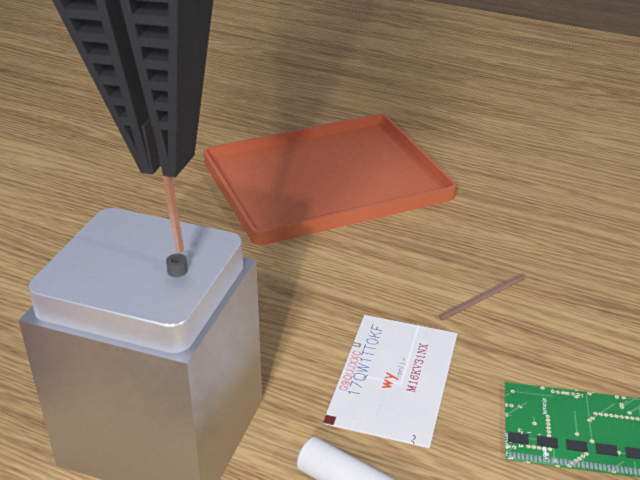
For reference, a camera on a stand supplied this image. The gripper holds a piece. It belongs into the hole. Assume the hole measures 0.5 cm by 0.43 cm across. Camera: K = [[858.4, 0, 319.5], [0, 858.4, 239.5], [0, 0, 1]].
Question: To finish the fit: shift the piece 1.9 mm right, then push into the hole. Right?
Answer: No. That move goes the wrong way. Swing the piece's upper end 3° right, pivoting on its tip. Move the piece 1.9 mm left. Then slide it straight in.
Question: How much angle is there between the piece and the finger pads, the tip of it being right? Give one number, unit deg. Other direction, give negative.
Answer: -1
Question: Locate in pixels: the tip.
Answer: (179, 250)
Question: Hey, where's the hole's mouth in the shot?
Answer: (176, 259)
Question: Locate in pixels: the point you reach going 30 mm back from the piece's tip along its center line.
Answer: (169, 189)
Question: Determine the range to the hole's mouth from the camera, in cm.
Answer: 35.9 cm
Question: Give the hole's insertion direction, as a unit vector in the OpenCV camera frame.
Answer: [-0.01, 0.81, 0.59]
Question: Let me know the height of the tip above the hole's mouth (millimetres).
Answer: 4.2 mm
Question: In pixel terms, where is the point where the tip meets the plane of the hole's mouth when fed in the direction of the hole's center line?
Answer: (180, 258)
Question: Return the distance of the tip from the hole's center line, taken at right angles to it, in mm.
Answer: 1.9 mm
